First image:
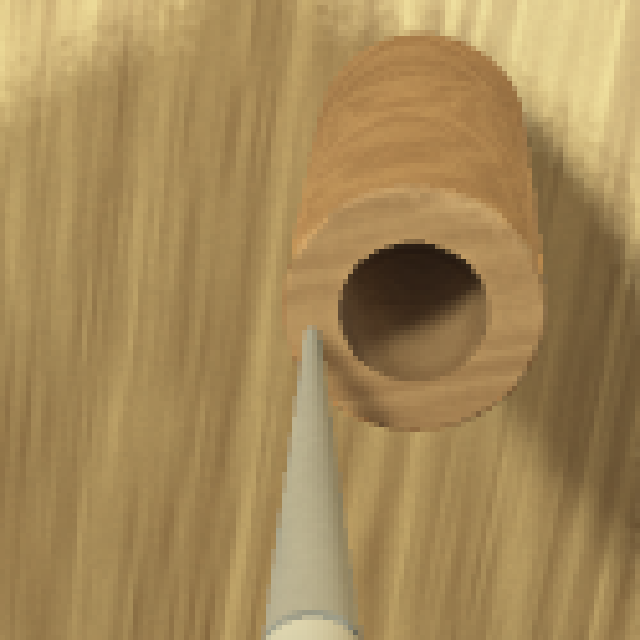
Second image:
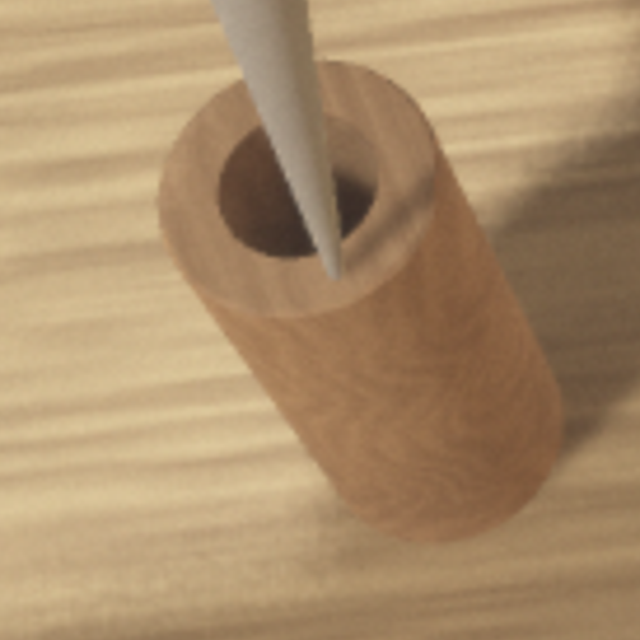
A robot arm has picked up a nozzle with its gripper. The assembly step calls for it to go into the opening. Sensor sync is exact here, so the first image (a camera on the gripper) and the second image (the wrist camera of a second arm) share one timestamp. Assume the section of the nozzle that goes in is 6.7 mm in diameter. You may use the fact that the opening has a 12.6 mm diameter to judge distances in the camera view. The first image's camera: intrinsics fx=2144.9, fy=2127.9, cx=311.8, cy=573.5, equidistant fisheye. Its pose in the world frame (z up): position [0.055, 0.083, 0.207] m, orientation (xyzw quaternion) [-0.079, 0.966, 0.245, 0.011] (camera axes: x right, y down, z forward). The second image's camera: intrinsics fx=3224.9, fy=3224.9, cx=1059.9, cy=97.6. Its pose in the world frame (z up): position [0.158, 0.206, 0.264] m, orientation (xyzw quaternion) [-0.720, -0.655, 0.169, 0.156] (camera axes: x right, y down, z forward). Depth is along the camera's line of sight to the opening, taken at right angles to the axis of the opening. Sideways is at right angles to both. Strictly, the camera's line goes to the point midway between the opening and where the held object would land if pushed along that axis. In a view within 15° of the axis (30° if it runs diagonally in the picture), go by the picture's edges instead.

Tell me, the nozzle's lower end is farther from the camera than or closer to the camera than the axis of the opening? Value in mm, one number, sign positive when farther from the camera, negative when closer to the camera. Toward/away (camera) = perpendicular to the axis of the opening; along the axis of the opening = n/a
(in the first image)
3

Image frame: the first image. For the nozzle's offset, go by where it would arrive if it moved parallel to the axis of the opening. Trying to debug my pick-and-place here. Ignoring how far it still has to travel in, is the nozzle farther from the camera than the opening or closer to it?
Farther

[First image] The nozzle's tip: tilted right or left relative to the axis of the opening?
Left

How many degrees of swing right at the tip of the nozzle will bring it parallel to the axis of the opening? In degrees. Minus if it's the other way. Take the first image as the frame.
4

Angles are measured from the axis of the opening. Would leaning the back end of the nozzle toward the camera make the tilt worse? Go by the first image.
No

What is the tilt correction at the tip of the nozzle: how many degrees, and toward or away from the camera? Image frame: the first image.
6° away from the camera
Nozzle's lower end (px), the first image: (312, 334)
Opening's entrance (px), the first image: (413, 312)
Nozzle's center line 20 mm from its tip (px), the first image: (312, 459)
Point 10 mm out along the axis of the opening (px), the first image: (411, 357)
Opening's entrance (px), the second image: (298, 184)
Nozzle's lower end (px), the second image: (336, 272)
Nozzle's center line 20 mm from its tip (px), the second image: (299, 138)
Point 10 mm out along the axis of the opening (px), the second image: (264, 127)
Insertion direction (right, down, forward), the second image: [0.04, 0.45, 0.89]
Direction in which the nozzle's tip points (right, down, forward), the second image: [-0.06, 0.52, 0.85]
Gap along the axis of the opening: 1 mm
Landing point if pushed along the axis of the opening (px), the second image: (338, 275)
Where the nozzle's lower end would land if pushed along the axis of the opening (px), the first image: (312, 332)

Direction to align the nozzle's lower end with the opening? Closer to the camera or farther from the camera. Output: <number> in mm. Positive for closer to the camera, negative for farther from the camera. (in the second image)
-9

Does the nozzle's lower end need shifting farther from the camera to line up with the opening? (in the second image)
Yes
